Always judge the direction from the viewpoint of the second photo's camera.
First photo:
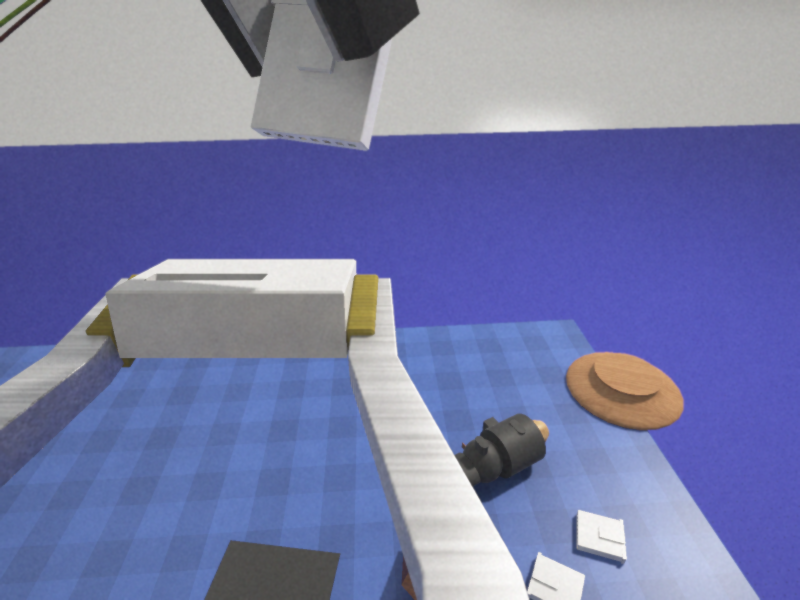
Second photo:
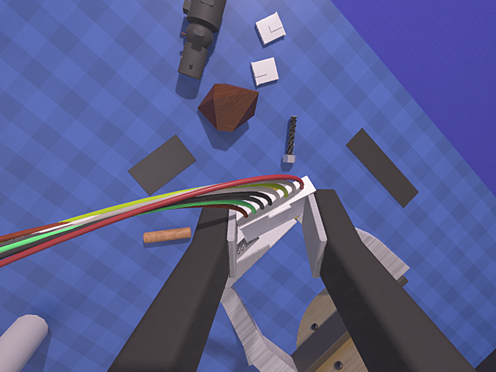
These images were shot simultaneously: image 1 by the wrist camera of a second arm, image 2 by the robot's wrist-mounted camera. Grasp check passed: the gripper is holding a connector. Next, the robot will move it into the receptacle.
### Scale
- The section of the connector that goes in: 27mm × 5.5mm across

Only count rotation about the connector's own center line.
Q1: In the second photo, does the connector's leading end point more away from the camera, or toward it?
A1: away
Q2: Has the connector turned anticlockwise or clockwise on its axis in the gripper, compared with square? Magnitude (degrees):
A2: 26.7 deg anticlockwise
